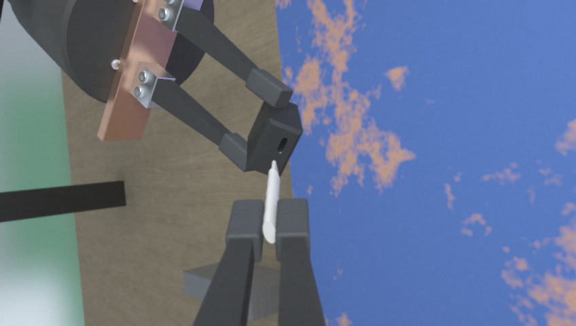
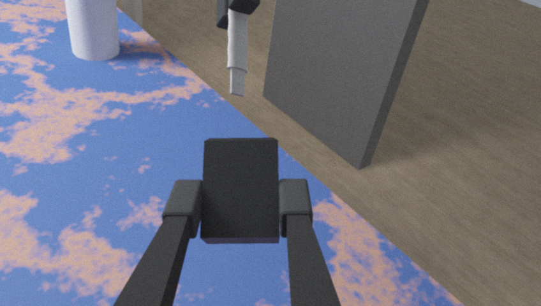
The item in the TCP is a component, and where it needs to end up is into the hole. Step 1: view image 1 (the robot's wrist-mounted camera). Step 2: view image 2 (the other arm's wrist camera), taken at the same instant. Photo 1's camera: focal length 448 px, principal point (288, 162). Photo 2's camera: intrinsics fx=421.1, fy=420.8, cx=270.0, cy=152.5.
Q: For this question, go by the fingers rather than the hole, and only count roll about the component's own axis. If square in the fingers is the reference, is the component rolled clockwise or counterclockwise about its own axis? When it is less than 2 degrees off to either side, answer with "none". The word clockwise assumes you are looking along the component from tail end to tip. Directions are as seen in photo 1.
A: Counterclockwise

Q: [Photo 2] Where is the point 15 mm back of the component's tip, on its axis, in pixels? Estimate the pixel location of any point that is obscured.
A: (237, 52)

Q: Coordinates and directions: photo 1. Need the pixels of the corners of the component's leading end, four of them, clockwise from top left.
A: (271, 160), (275, 159), (278, 173), (275, 174)

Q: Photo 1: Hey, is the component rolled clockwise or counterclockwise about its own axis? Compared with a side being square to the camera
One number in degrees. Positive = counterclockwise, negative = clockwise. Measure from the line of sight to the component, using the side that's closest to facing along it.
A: +17

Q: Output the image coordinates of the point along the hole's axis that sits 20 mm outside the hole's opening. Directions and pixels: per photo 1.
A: (285, 171)

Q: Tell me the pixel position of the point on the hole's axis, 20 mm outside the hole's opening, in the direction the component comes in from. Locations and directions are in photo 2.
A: (233, 89)

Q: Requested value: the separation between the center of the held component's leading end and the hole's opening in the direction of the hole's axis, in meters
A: 0.0165

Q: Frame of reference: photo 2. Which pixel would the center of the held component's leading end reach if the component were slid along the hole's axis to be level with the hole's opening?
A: (236, 142)

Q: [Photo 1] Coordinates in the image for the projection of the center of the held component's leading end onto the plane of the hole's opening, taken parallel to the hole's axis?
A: (273, 146)

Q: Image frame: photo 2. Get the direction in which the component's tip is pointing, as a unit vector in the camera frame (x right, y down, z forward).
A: [0.01, 0.97, -0.25]

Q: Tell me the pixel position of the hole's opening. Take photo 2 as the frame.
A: (232, 146)

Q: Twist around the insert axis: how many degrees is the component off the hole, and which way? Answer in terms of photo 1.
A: 36°, counterclockwise

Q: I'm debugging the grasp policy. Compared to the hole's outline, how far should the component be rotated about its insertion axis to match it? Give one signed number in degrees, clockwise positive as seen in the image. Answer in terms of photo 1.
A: 36°

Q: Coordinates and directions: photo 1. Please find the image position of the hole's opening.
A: (282, 145)

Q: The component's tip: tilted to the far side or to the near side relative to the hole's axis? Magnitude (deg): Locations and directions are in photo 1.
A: 2 degrees to the far side

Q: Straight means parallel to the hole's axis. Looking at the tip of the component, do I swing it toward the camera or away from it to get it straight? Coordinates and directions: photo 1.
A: Toward

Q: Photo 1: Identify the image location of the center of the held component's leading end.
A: (275, 167)

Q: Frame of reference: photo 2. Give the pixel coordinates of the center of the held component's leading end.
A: (237, 94)

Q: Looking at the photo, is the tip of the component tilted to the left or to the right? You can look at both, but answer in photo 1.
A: To the right.

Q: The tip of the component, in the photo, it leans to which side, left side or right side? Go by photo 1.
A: right
